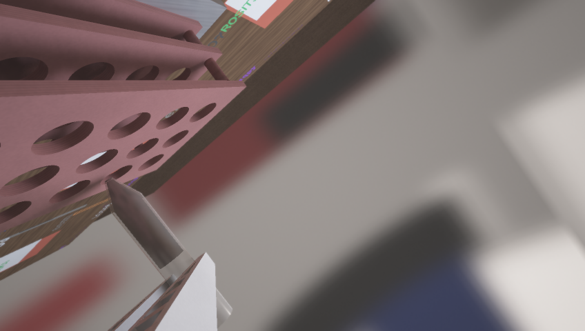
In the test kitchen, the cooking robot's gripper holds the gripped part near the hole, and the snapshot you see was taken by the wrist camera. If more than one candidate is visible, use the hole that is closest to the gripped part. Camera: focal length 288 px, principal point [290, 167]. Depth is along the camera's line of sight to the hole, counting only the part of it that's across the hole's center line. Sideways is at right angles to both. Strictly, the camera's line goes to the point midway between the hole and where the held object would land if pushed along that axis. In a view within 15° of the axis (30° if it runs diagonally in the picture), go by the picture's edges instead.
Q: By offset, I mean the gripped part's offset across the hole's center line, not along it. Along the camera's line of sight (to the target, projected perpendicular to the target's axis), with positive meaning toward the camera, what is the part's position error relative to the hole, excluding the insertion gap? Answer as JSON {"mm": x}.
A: {"mm": 5.0}
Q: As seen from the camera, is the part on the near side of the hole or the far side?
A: near
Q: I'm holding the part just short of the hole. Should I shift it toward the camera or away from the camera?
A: I should shift it away from the camera.
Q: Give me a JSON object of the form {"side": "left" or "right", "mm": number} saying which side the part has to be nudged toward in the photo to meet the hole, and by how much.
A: {"side": "right", "mm": 3.6}
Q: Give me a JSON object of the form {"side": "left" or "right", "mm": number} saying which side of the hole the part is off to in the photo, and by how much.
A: {"side": "left", "mm": 3.6}
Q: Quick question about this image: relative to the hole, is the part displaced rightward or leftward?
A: It's displaced leftward.
